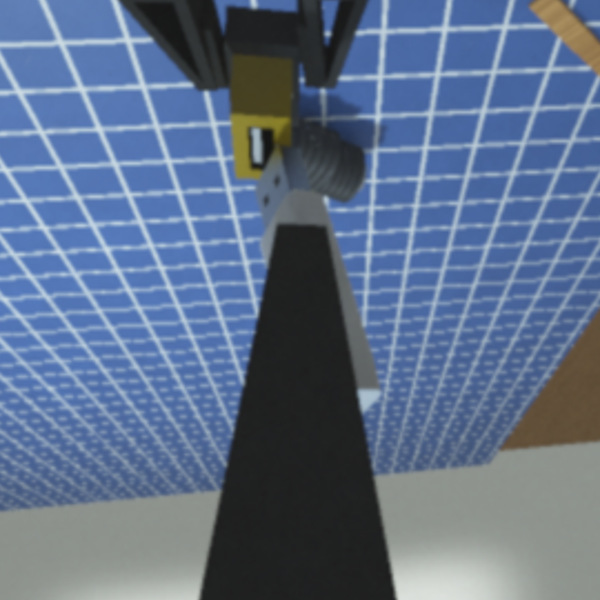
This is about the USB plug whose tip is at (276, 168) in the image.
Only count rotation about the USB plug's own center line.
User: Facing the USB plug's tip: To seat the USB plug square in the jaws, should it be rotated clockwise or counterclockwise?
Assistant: Clockwise
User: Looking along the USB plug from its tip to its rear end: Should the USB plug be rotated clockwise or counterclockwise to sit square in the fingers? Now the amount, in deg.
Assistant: Clockwise, 24 degrees
